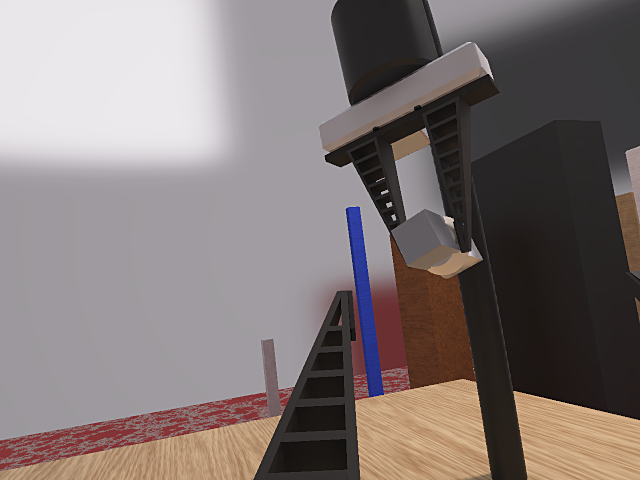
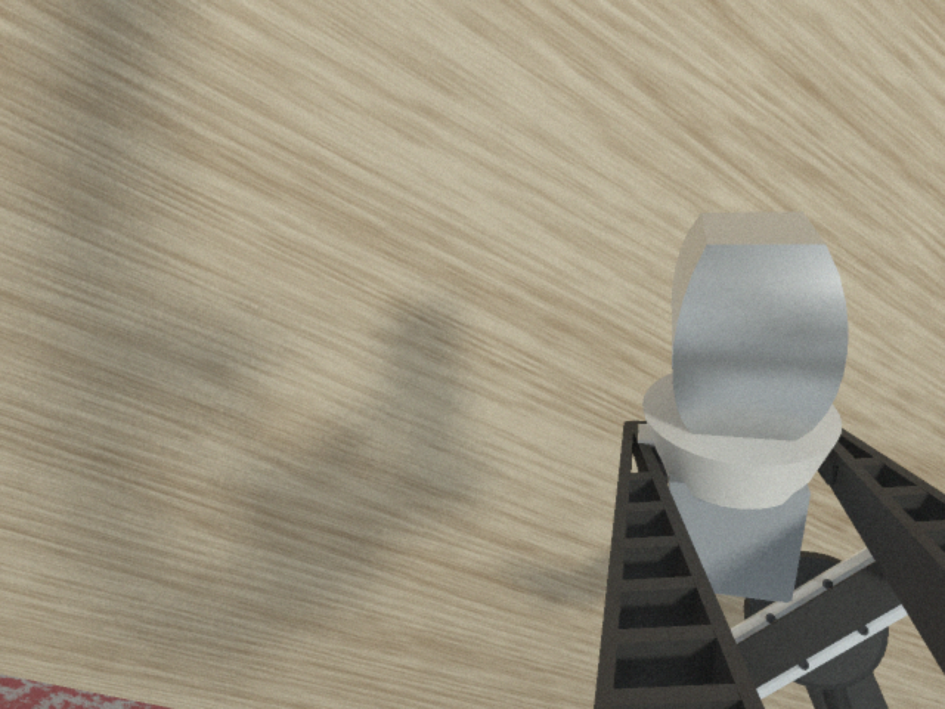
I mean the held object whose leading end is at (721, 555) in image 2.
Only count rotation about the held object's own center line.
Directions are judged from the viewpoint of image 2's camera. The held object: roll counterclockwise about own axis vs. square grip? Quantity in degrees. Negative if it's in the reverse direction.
-13.6
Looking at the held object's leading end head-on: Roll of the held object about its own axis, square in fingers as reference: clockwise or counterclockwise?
counterclockwise
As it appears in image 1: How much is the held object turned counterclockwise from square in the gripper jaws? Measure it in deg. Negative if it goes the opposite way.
13.6
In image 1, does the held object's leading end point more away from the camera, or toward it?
toward
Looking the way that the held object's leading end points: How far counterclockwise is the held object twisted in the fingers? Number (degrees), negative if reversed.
-13.6
